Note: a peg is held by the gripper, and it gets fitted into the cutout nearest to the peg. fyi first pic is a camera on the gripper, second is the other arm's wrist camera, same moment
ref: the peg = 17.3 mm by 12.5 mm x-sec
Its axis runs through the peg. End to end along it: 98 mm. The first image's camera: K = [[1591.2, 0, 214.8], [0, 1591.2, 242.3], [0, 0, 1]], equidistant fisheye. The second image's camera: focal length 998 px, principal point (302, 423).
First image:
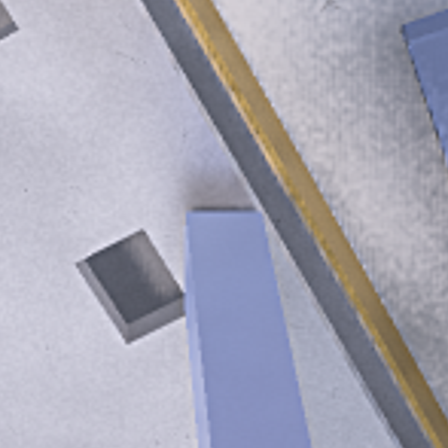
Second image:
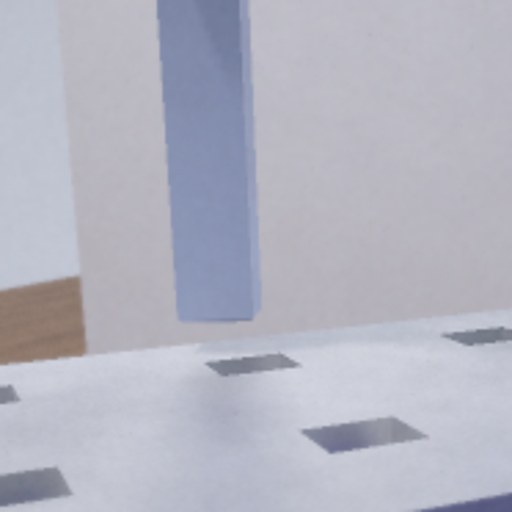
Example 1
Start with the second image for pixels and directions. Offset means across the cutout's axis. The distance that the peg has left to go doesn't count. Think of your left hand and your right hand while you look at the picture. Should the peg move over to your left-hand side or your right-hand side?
It should move over to the right-hand side.

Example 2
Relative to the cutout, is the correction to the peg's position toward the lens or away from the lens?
Toward the lens
